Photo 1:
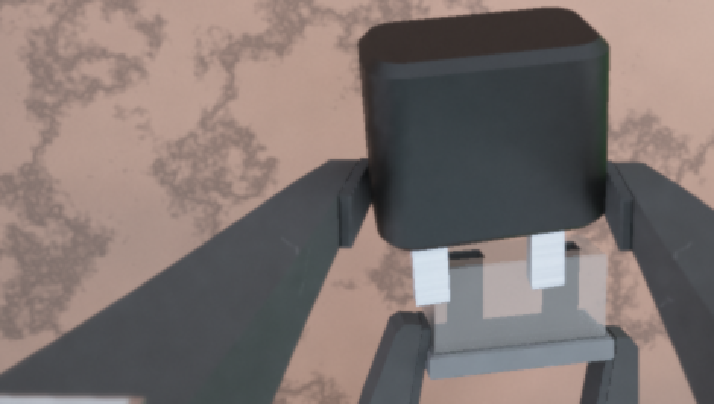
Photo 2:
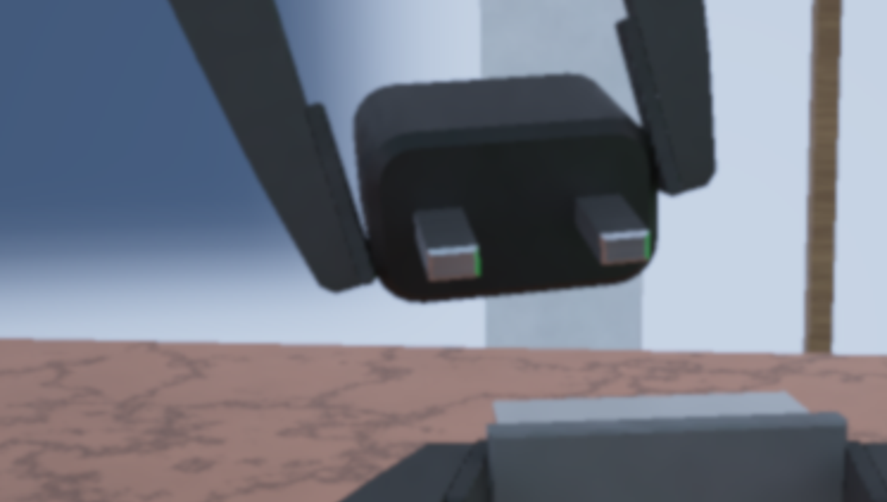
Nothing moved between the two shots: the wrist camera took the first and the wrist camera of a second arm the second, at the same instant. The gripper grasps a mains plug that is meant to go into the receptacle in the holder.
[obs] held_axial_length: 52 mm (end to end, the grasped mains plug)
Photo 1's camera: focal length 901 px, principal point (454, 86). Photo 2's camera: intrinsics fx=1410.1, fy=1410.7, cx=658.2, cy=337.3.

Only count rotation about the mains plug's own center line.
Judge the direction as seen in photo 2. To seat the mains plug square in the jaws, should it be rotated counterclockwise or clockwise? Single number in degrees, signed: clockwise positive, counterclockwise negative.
-12

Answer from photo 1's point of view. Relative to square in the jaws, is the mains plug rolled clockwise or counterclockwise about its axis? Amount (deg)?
Counterclockwise, 12°

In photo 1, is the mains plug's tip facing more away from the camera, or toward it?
Away

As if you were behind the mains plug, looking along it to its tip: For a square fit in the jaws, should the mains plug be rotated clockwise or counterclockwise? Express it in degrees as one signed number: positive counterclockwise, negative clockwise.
-12

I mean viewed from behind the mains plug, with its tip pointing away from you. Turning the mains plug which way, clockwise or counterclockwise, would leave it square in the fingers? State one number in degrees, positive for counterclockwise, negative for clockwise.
-12
